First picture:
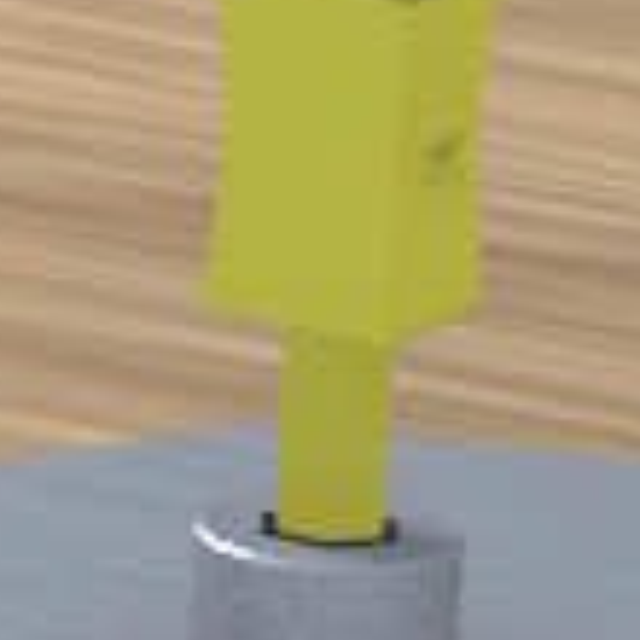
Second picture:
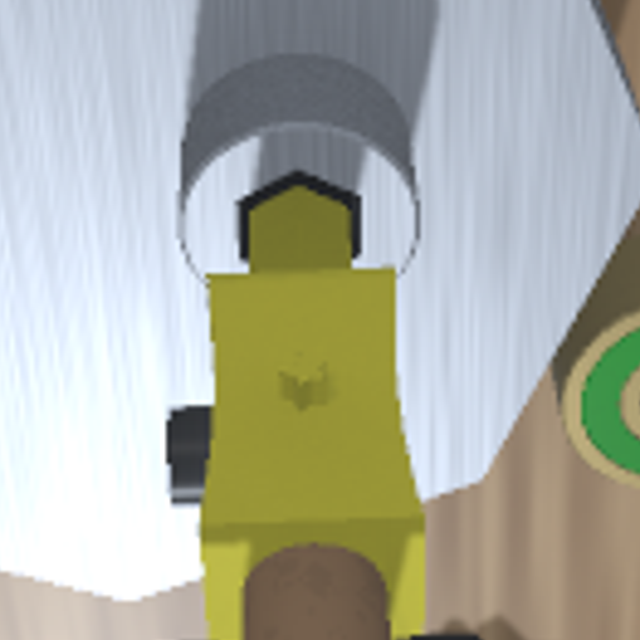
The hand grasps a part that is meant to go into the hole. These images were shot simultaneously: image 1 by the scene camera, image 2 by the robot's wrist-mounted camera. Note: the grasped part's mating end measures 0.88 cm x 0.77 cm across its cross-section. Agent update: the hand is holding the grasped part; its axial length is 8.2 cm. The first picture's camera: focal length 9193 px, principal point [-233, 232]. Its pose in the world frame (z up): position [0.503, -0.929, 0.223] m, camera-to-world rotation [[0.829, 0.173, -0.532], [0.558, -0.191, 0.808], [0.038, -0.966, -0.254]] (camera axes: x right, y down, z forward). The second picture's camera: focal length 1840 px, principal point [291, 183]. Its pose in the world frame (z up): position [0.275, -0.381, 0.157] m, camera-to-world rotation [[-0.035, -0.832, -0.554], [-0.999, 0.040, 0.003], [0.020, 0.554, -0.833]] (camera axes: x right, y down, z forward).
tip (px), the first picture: [329, 525]
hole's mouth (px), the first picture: [329, 527]
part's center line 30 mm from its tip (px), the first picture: [352, 116]
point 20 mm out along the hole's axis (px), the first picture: [344, 256]
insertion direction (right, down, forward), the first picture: [-0.04, 0.97, 0.25]
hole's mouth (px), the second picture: [299, 228]
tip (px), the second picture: [299, 229]
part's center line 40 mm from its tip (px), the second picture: [314, 608]
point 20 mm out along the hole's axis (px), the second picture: [306, 393]
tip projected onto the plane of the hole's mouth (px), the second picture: [299, 228]
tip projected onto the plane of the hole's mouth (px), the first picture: [329, 527]
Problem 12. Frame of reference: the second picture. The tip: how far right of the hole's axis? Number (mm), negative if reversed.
0
